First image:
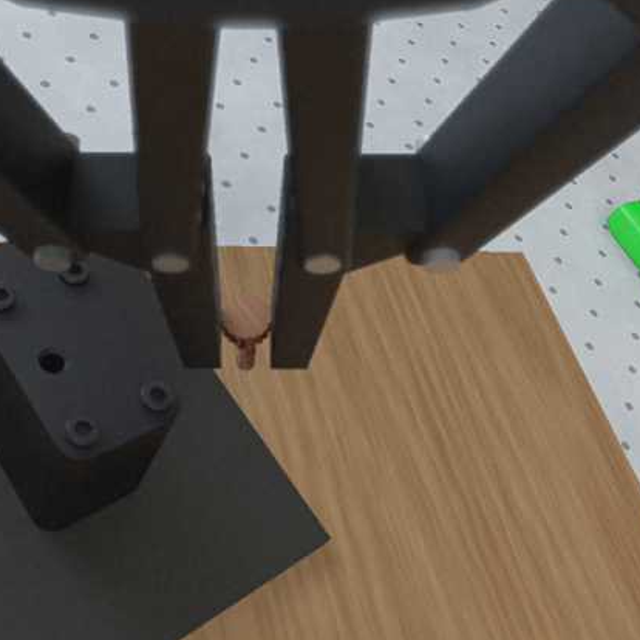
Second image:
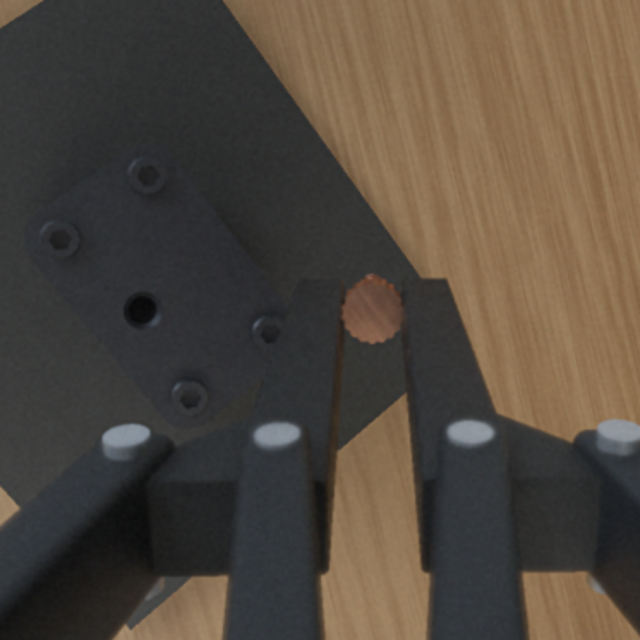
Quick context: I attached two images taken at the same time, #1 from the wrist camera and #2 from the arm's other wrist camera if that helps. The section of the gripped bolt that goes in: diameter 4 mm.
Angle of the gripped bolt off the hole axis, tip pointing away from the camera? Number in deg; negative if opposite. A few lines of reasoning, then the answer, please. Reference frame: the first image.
Tip at x=245, y=362
20 mm back along its center line: x=246, y=318
If it were straight, that would be at x=279, y=308
The difference has a component of 18.8 px towards the camera
At about 4.01 px/mm, that's 18.8 / 4.01 = 4.7 mm
Its back end leans asin(4.7 / 20) = 14° that way, so its tip points away from the camera
Answer: 14

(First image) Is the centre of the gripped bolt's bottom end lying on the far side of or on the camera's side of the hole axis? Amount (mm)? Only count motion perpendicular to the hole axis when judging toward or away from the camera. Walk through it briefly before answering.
Tip at x=245, y=362, hole at x=54, y=360
Gap along the axis ≈ 6.9 mm
Pushed straight in, it lands at x=235, y=379
Its miss has a component of 57.0 px away from the camera
Scale that way ≈ 3.99 px/mm
Offset = 57.0 / 3.99 = 14.3 mm
Answer: Far side, 14.3 mm

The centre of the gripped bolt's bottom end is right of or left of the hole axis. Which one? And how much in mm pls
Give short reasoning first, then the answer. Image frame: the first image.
Tip at x=245, y=362, hole at x=54, y=360
Gap along the axis ≈ 6.9 mm
Pushed straight in, it lands at x=235, y=379
Its miss has a component of 172.8 px right
Scale that way ≈ 4.81 px/mm
Offset = 172.8 / 4.81 = 35.9 mm
Answer: Right, 35.9 mm

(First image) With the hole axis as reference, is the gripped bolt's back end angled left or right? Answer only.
Left
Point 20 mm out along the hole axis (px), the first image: x=70, y=303
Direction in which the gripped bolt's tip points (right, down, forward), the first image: [0.00, 0.46, 0.89]
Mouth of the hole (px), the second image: x=143, y=310
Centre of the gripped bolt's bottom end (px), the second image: x=372, y=284
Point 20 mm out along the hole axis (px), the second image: x=154, y=321
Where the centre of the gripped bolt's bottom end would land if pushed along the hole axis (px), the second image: x=360, y=282
